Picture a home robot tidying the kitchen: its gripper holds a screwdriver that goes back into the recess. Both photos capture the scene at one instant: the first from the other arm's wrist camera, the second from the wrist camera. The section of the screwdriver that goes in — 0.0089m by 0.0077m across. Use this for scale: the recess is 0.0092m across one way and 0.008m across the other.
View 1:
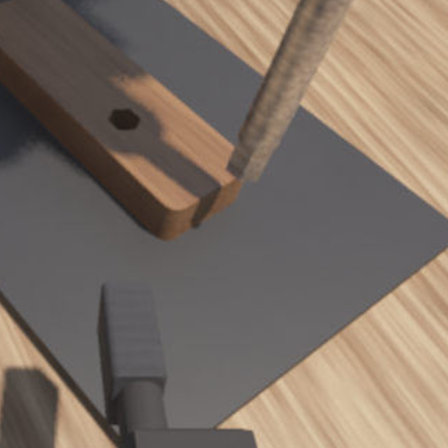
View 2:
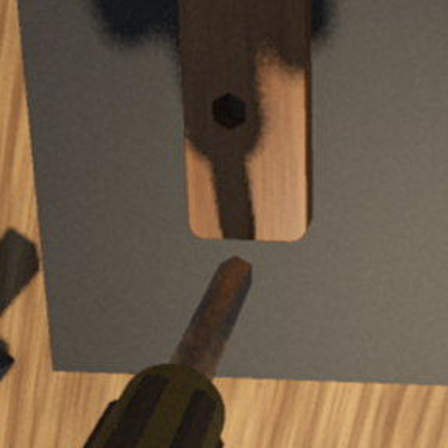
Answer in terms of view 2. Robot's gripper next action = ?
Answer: Swing the screwdriver's rear end 3° left, pivoting on its tip. Move the screwdriver 1.8 mm left and 36.4 mm up in the image. Then push it straight in.
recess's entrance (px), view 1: (124, 119)
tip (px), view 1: (242, 170)
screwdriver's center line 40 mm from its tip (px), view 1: (314, 24)
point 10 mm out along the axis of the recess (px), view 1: (130, 90)
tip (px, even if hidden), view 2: (236, 272)
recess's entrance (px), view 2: (229, 111)
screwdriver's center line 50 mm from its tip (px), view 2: (202, 347)
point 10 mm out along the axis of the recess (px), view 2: (220, 118)
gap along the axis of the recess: 11.6 mm
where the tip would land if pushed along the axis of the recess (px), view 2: (245, 258)
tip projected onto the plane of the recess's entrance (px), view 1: (228, 202)
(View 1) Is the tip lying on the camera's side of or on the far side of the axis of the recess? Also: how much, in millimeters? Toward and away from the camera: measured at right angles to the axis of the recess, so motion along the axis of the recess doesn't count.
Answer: camera's side, 18.1 mm
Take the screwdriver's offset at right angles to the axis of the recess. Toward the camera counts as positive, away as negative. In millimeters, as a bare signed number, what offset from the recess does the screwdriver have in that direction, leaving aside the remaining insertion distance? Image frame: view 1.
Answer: 18.1
